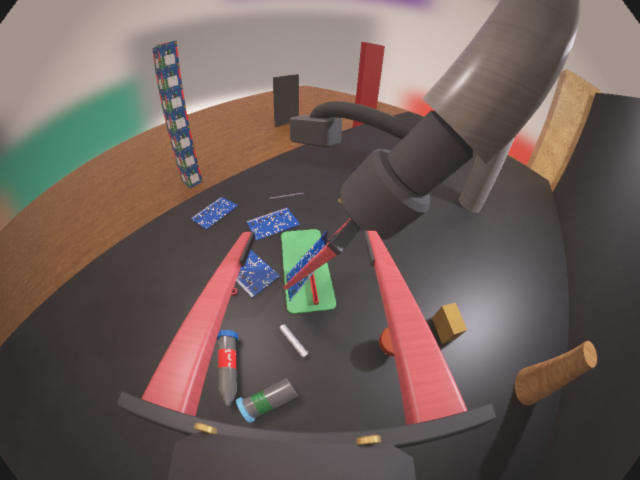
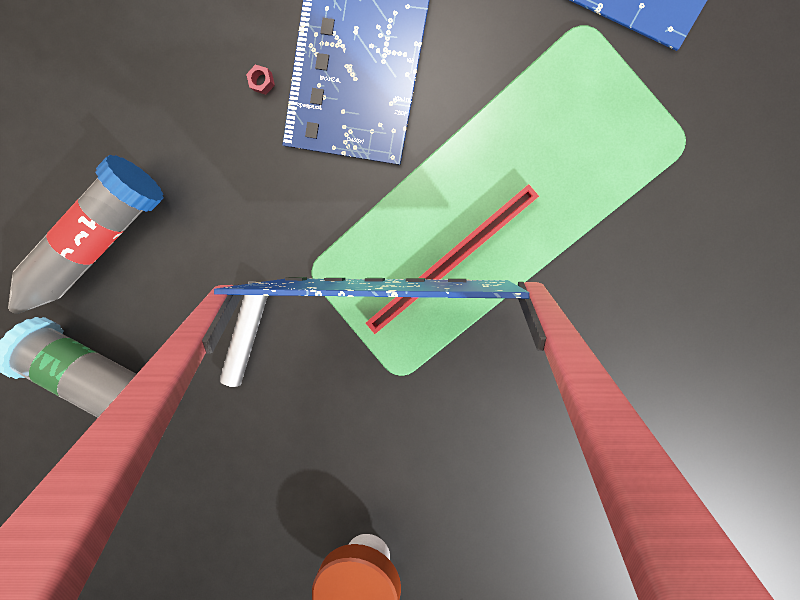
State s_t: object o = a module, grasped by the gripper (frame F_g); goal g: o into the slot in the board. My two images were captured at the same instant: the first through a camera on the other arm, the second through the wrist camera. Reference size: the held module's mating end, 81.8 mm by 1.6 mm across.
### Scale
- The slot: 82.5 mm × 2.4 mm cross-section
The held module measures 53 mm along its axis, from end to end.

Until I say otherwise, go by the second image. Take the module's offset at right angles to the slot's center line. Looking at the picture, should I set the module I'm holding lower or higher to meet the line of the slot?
higher
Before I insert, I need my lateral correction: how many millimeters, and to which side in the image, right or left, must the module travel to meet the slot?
19 mm, right
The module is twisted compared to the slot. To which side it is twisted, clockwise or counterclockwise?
Clockwise
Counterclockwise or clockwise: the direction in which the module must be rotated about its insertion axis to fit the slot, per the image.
counterclockwise
